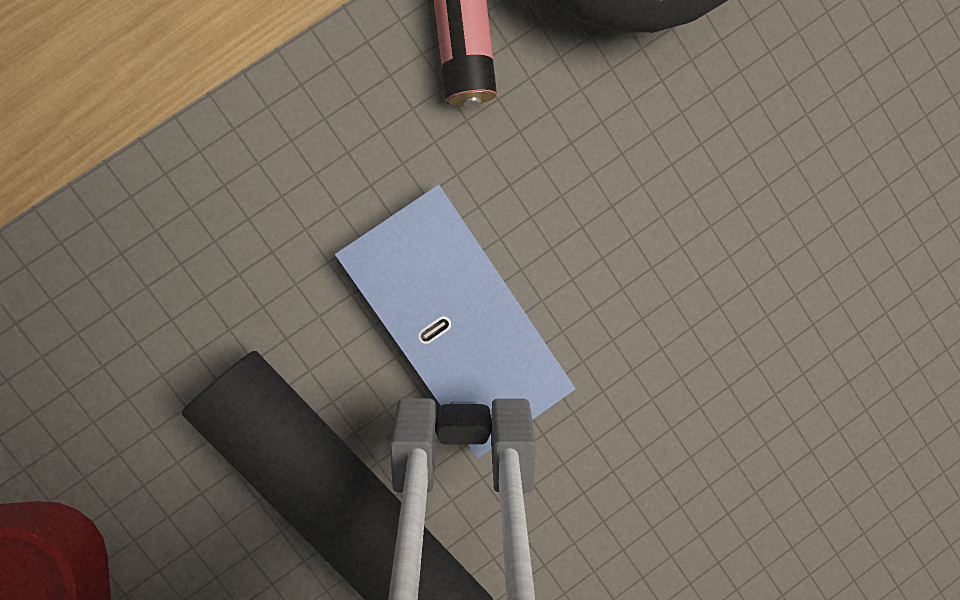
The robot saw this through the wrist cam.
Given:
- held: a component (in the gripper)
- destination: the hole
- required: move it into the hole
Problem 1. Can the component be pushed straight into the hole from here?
Not yet. Swing the component's back end 6° to the right and 4° toward the top of the picture, pivoting on its tip. Turn it 34° anticlockwise, as seen from its back end. Move the component 0.008 m to the left and 0.021 m toward the top of the picture. Then slide it straight in.
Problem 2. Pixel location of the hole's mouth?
(434, 330)
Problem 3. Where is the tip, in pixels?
(463, 405)
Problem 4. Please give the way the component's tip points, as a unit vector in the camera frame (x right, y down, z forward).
[0.00, -0.11, 0.99]
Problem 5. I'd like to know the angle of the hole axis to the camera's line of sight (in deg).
6°
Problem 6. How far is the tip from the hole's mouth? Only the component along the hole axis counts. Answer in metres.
Unclear from nearly end-on: roughly 0.000 to 0.012 m. A side view would settle it.
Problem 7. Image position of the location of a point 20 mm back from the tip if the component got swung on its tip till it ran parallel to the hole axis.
(472, 424)
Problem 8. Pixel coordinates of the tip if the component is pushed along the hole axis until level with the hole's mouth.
(463, 403)
